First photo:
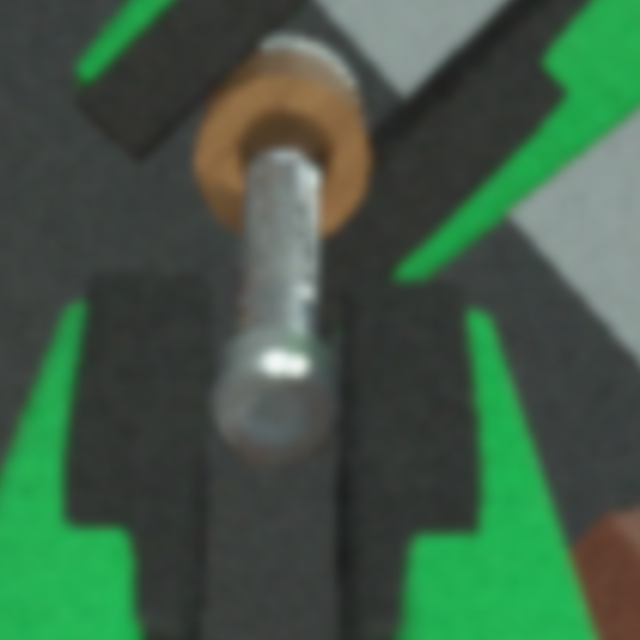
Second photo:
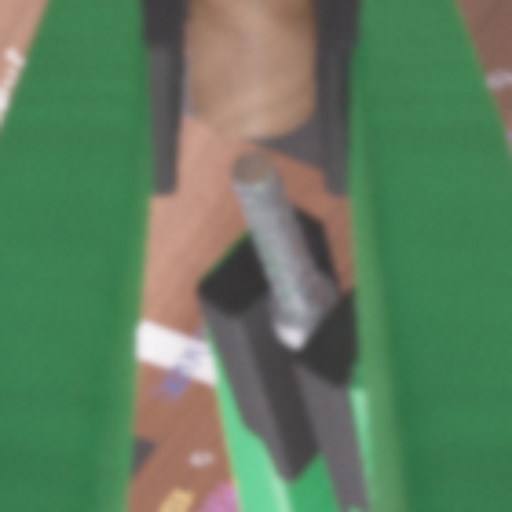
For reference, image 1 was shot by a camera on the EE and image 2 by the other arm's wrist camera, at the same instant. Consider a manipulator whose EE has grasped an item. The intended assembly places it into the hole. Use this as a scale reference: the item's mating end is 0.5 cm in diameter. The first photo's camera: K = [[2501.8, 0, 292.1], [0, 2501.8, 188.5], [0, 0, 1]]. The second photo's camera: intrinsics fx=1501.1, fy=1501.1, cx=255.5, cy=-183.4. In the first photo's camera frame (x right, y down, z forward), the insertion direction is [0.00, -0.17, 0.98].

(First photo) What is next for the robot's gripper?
Swing the item's tail end 20° up in the image, pivoting on its tip. Then push it straight in.
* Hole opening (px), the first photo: (282, 160)
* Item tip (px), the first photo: (281, 181)
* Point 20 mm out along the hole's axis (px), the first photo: (280, 212)
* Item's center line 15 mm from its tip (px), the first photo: (277, 302)
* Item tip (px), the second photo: (252, 168)
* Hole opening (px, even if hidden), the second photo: (251, 102)
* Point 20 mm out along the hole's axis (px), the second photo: (251, 263)
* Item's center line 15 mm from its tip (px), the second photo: (285, 254)
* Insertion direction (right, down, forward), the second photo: [0.00, -0.92, -0.39]
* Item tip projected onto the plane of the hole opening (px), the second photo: (252, 101)
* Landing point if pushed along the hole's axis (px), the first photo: (281, 161)
